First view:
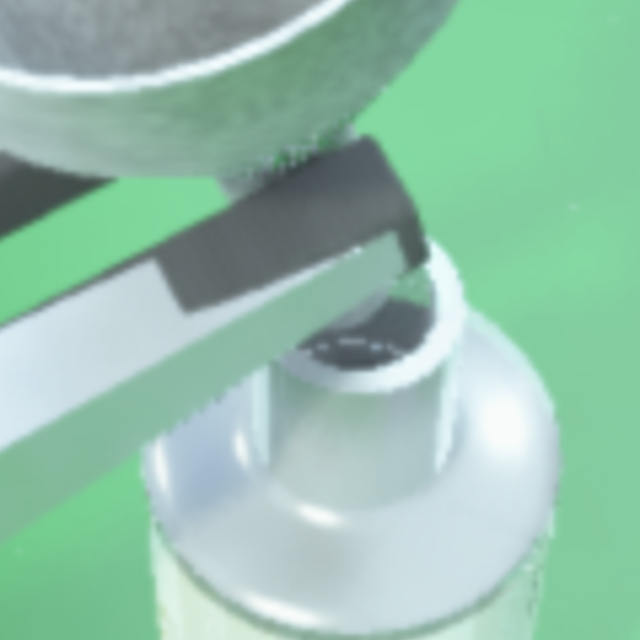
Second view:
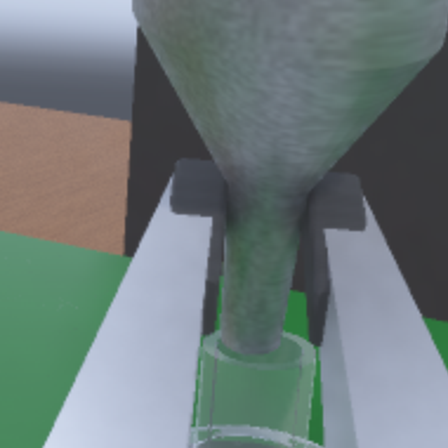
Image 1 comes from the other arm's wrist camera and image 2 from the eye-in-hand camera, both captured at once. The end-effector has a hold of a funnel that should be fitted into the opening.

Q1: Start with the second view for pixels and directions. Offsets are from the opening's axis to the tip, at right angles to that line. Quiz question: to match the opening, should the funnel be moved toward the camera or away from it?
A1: Away from it
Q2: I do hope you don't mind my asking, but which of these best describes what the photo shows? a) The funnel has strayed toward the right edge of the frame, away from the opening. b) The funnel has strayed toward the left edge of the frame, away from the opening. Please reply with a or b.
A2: b
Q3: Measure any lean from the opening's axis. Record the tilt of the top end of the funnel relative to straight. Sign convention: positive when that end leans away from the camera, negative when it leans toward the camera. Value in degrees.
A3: -13°
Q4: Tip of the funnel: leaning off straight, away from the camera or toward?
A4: Away
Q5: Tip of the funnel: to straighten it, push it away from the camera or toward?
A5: Toward
